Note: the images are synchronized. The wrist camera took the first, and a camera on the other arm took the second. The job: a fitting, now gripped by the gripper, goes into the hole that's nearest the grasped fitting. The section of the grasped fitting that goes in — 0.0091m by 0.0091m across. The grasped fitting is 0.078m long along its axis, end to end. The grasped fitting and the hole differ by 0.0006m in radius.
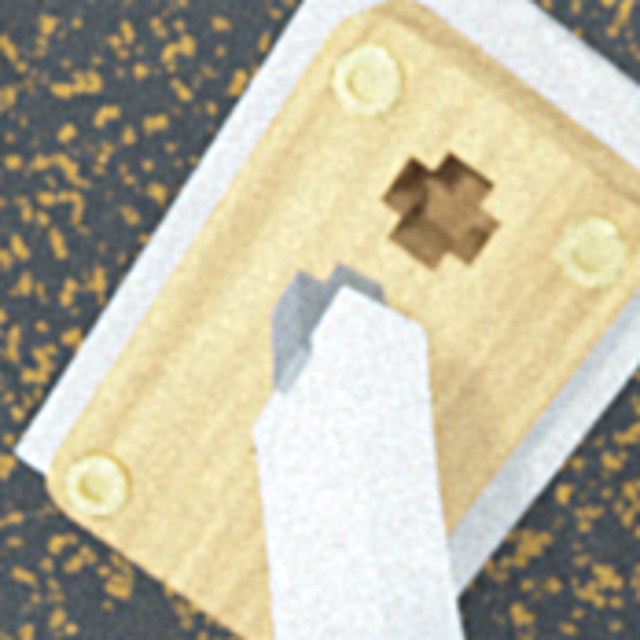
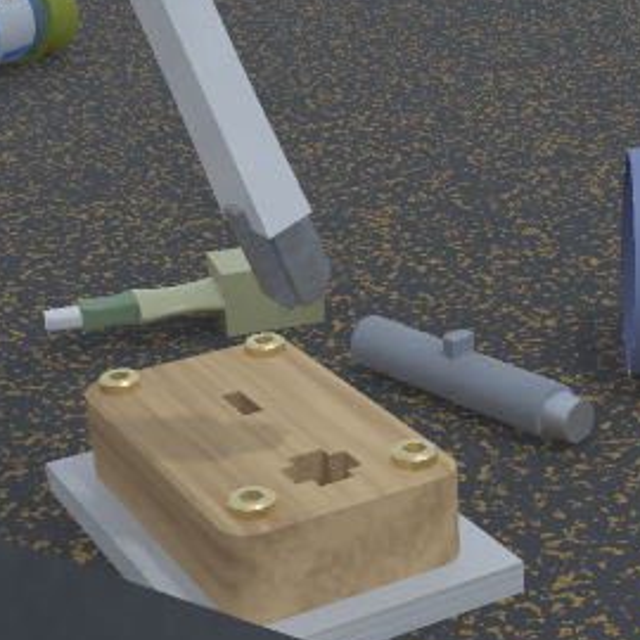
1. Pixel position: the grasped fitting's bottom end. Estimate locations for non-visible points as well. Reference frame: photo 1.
[331, 303]
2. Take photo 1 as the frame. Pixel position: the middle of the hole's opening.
[440, 211]
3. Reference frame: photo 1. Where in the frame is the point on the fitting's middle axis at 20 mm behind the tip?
[342, 418]
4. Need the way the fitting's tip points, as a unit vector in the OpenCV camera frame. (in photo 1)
[-0.16, -0.54, 0.82]
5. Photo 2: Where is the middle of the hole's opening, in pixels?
[320, 467]
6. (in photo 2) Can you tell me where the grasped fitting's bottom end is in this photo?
[303, 295]
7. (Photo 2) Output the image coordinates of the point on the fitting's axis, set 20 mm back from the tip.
[247, 170]
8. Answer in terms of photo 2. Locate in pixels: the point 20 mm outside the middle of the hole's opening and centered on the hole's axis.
[310, 334]
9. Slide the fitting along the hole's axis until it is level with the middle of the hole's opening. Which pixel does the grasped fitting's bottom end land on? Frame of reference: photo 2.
[315, 451]
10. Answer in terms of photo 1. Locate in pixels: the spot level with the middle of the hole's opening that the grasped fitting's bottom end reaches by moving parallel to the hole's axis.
[395, 242]
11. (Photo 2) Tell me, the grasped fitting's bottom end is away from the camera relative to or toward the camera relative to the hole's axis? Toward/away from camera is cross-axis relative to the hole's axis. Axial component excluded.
Away
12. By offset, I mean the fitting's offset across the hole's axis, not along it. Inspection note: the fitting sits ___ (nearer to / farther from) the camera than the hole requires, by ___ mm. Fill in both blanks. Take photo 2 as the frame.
Farther from, 5.2 mm
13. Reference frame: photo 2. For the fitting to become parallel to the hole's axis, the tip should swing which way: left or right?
Left
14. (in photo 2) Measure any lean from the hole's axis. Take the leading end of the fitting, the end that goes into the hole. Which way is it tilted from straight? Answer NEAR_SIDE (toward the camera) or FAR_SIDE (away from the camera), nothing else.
FAR_SIDE
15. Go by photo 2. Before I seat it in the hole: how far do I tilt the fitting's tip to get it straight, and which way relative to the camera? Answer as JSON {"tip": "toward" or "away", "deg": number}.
{"tip": "toward", "deg": 9}
